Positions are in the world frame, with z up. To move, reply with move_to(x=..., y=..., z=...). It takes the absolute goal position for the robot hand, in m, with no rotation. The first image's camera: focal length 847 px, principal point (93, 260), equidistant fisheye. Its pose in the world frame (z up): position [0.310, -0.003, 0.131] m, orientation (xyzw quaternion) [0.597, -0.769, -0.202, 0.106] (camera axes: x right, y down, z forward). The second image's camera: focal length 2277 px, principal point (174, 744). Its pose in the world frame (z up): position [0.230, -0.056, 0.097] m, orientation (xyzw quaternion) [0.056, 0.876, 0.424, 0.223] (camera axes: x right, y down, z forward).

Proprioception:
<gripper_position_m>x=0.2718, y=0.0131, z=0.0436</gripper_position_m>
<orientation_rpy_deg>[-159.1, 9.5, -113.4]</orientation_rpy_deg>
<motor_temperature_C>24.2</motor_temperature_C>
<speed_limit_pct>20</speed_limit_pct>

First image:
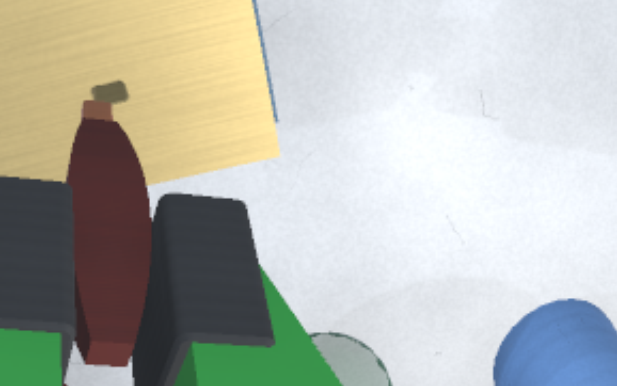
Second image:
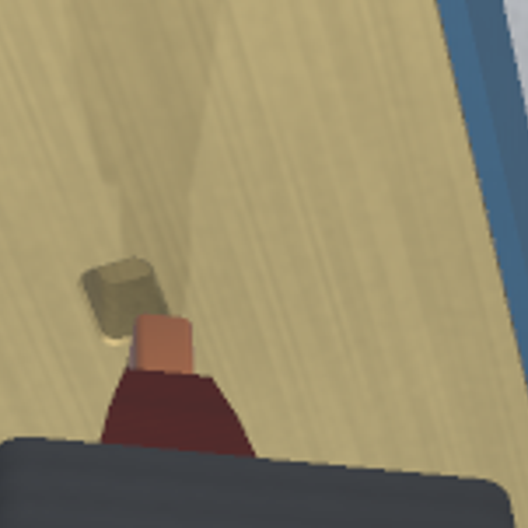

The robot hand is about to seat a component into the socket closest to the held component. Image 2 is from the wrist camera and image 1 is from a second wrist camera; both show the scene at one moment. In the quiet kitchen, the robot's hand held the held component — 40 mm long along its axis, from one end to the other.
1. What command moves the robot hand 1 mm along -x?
move_to(x=0.2708, y=0.0131, z=0.0436)
